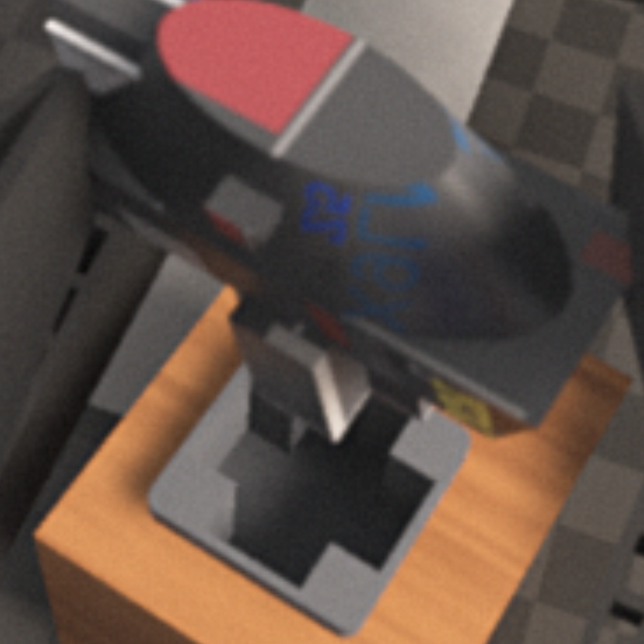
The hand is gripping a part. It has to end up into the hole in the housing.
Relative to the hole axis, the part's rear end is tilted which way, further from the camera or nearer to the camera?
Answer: Nearer

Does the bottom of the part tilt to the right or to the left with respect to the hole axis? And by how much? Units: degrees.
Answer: Right, 10°

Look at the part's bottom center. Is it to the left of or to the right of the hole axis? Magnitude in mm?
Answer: Right, 2.0 mm

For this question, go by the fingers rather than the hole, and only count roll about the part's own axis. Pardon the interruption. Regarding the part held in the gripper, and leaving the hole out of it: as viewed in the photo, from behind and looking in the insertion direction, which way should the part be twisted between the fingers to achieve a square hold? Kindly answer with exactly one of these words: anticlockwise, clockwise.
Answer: anticlockwise

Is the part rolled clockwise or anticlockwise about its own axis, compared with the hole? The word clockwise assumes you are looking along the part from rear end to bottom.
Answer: Clockwise

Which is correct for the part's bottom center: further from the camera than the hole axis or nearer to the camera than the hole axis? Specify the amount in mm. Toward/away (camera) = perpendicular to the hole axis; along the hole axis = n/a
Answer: Further, 6.9 mm
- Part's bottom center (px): [357, 334]
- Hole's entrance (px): [313, 467]
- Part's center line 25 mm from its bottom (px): [335, 234]
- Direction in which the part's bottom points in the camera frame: [0.05, 0.48, 0.88]
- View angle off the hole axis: 22°
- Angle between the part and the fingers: 53°
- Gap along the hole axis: 23.9 mm
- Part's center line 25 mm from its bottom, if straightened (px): [381, 222]
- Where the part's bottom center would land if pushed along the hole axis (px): [339, 419]
